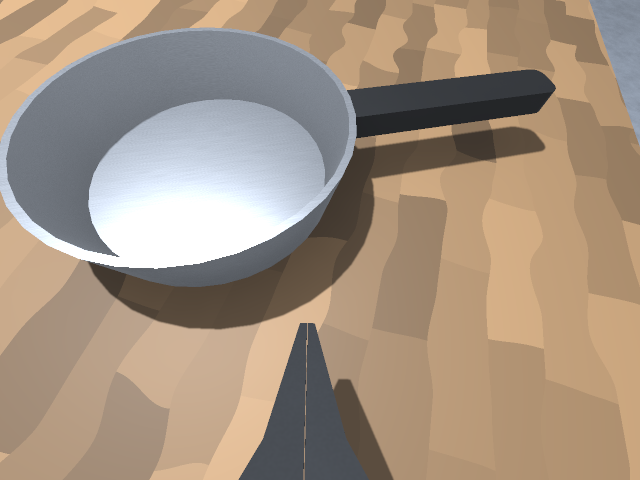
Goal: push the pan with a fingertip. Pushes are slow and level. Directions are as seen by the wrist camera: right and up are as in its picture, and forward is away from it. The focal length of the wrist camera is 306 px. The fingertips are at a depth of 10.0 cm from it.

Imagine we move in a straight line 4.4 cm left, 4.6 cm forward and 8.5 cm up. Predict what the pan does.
It slides along with almost no turn.
